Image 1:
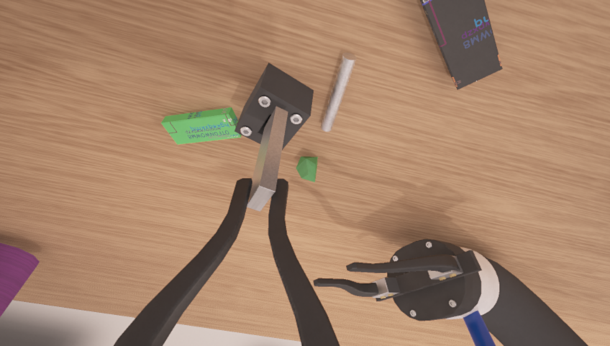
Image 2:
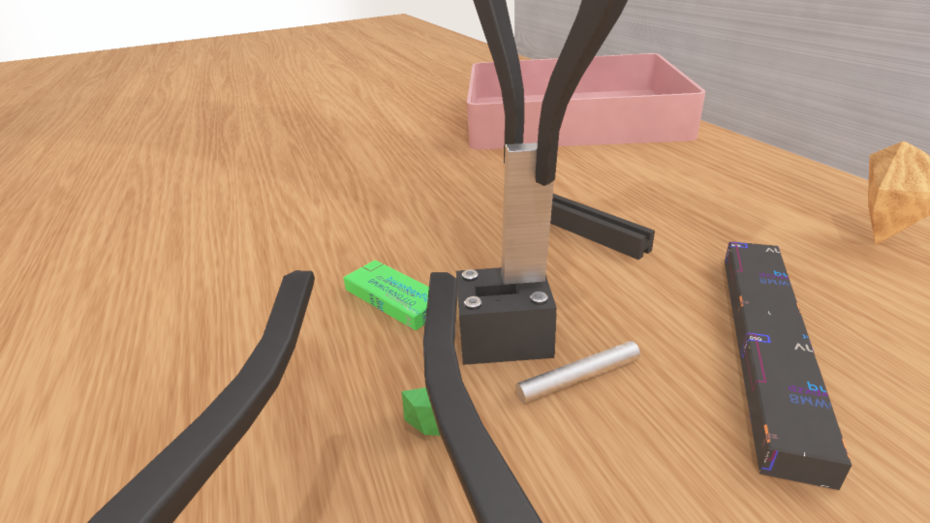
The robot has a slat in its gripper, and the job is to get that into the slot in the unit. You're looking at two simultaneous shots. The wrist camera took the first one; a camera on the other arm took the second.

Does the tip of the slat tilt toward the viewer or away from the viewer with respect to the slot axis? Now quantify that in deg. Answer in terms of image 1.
2° away
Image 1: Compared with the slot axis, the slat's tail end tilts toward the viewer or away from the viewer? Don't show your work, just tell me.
toward
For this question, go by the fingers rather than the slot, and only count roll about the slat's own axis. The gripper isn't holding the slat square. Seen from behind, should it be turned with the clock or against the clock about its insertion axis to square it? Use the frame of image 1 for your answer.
It should be turned against the clock.
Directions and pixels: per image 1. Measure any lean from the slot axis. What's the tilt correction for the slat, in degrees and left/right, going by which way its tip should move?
2° right
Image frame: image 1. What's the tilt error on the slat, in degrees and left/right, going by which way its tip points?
2° left
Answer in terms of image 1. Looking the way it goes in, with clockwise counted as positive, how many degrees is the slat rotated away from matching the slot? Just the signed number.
-4
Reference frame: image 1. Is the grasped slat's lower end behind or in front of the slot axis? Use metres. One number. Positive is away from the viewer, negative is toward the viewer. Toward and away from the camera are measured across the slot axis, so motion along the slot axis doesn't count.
-0.010
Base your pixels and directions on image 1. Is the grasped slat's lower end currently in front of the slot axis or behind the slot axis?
in front
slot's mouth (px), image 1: (269, 127)
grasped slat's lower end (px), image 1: (275, 119)
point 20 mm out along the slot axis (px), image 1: (262, 152)
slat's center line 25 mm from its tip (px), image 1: (269, 152)
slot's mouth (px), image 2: (496, 289)
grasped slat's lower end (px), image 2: (522, 278)
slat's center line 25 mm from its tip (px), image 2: (526, 220)
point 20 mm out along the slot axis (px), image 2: (495, 244)
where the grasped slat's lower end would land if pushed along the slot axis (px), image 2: (522, 286)
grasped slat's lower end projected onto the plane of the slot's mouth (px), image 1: (277, 115)
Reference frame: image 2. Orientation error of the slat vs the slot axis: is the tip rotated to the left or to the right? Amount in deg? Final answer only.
3° left
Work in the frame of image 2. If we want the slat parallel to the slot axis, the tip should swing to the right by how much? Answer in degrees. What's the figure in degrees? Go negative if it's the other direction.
+3
